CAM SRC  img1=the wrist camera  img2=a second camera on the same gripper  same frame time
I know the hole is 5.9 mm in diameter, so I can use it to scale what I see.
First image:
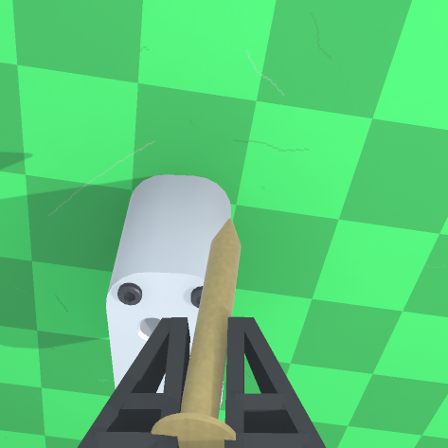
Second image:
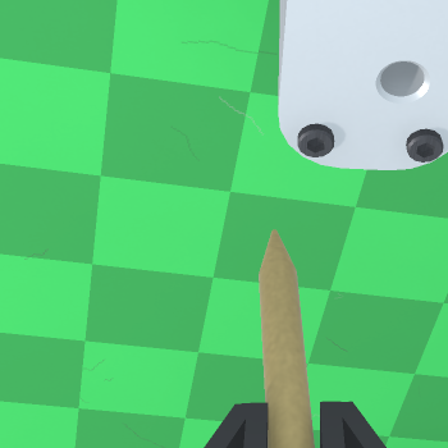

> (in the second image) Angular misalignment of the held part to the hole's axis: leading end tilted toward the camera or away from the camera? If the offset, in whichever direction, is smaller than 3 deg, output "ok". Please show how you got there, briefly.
If it were straight, the held part would be seen about 48° from end-on
It's seen about 46° from end-on
Its rear end leans 48 - 46 = 2° toward the camera, so its leading end points away from the camera
Answer: ok
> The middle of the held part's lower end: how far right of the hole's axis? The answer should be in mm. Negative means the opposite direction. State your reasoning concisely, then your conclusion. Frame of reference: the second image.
Leading end at (274, 231), hole at (402, 82)
Gap along the axis ≈ 0.2 mm
Pushed straight in, it lands at (274, 230)
Its miss has a component of 137.5 px left
Scale that way ≈ 7.06 px/mm
Offset = 137.5 / 7.06 = 19.5 mm
Answer: -19.5
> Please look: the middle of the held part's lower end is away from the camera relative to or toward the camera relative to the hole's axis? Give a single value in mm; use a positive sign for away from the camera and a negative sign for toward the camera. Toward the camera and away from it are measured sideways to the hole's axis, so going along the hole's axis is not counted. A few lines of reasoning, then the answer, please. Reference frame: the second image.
The second image: leading end at (274, 231), hole at (402, 82)
The first image: leading end at (229, 220), hole at (152, 329)
Let g be the gap along the axis, d the offset away from the second image's camera, and s the offset to the right in the second image
s ≈ -19.5 mm
In the second image it looks 18.5 mm out along the axis: 0.63 g + 0.77 d + 0.1 s = 18.5
In the first image it looks -22.5 mm out along the axis: 0.68 g - 0.7 d + 0.21 s = -22.5
Solving: g = 0.1 mm, d = 26.4 mm
Answer: 26.4
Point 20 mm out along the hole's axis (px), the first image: (142, 397)
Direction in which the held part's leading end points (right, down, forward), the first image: [0.13, -0.73, 0.67]
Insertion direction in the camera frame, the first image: [0.06, -0.72, 0.69]
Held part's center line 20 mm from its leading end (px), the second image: (283, 348)
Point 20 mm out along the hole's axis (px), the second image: (423, 192)
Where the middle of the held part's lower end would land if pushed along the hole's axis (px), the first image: (229, 219)
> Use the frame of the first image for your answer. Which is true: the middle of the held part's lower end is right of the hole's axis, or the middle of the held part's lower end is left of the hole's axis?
Right
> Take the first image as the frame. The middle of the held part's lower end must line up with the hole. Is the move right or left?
Left
